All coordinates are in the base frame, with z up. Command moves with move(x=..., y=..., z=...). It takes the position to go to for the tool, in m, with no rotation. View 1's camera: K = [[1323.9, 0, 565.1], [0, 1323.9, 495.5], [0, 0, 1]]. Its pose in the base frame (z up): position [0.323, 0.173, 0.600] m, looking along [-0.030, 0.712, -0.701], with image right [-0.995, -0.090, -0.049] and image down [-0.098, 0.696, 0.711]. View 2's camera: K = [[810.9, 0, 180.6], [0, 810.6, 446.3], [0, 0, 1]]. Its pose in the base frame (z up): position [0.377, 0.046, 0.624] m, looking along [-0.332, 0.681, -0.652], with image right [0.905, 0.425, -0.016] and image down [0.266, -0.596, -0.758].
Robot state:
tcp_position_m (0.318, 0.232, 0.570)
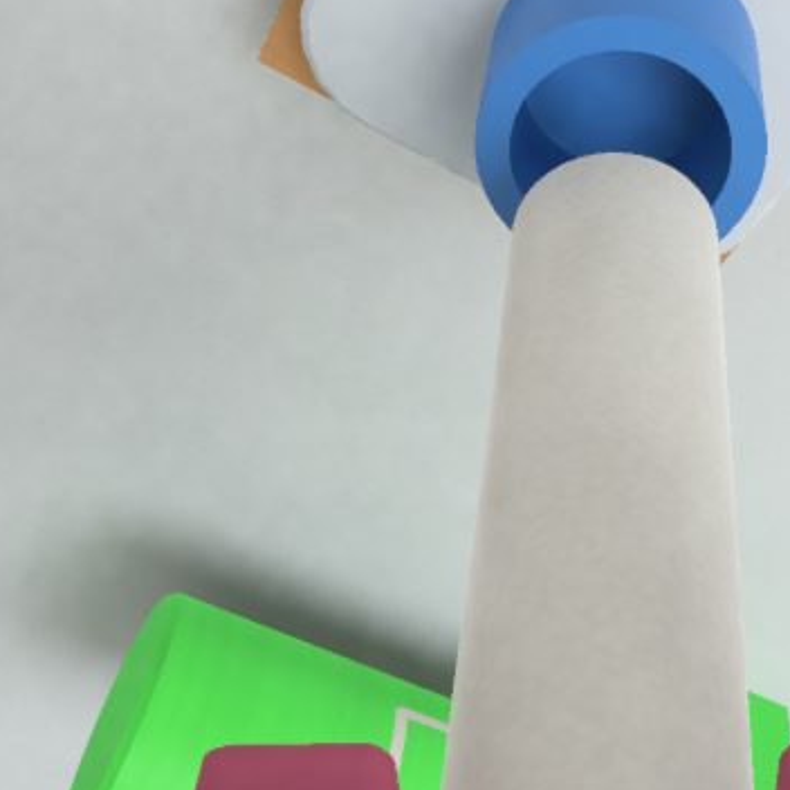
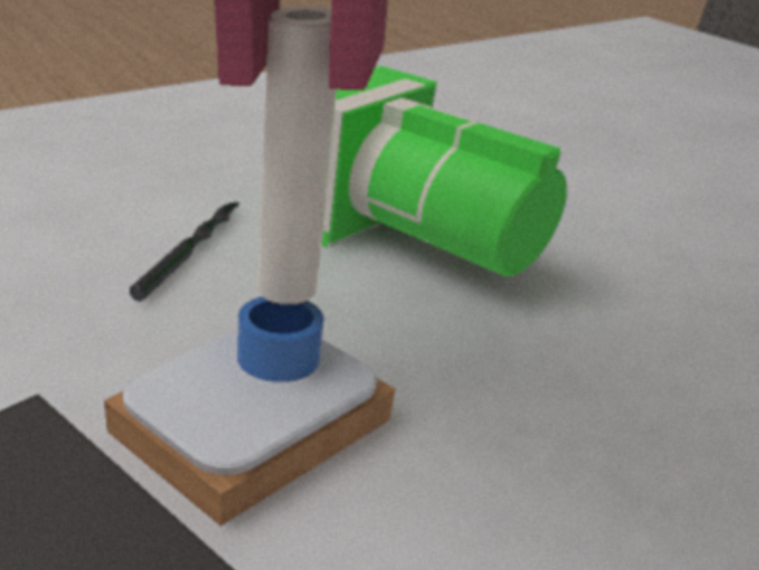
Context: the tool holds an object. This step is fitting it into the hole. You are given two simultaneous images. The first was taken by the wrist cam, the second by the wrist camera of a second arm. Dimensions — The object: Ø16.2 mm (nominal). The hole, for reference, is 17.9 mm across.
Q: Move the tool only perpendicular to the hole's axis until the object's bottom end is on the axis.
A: move(x=0.318, y=0.228, z=0.570)
